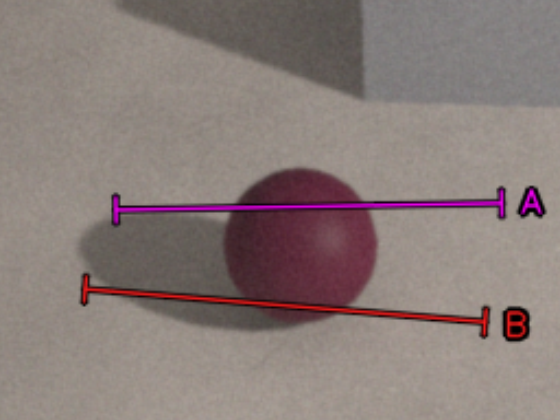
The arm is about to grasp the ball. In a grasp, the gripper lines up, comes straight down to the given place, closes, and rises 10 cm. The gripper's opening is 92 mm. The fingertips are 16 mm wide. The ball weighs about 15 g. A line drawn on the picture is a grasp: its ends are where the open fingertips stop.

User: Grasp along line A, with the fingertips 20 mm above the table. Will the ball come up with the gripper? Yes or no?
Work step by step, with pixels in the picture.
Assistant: Open fingertips: [115, 209] and [501, 203]
Way in: clear.
The fingers overlap it by 15 mm from their tips.
Width at the pads: 33 mm
Once gripped, the pads press on it about 15° from head-on.
Weight: about 15 g
Center of mass: [300, 245], 10 mm horizontally from the middle of where it's gripped
The pads can hold that.
Answer: Yes
